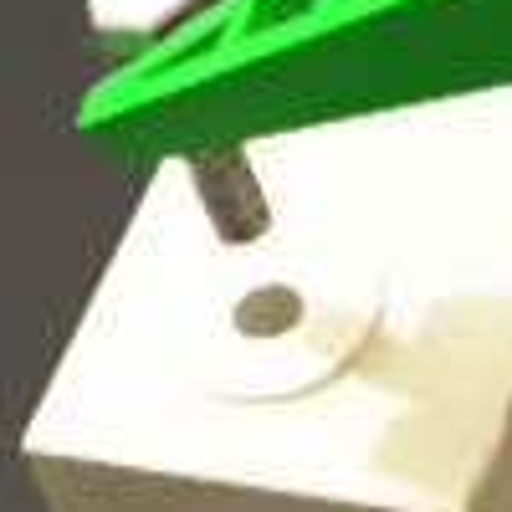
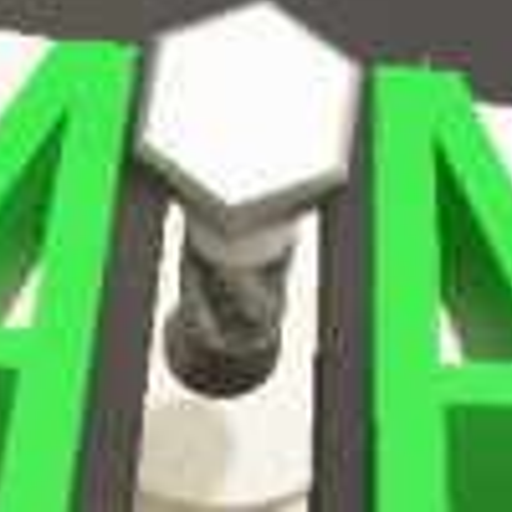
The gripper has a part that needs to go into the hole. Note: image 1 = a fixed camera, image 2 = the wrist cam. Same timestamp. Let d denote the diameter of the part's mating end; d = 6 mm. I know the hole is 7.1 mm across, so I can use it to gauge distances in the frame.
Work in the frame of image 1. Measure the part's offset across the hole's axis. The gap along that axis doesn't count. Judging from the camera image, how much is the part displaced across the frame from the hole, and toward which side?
1 mm toward the right
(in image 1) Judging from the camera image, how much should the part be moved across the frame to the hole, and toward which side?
1 mm toward the left
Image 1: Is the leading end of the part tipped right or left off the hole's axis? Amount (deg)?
1° right
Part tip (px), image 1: x=242, y=225
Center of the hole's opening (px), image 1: x=267, y=311
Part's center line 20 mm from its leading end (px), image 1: x=182, y=83
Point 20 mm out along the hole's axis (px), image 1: x=212, y=173
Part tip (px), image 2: x=234, y=302
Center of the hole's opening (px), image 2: x=221, y=342
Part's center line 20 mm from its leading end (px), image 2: x=242, y=194
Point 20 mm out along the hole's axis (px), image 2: x=228, y=252
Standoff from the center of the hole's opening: 12 mm
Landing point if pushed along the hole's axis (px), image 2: x=230, y=353
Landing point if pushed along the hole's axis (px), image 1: x=275, y=307
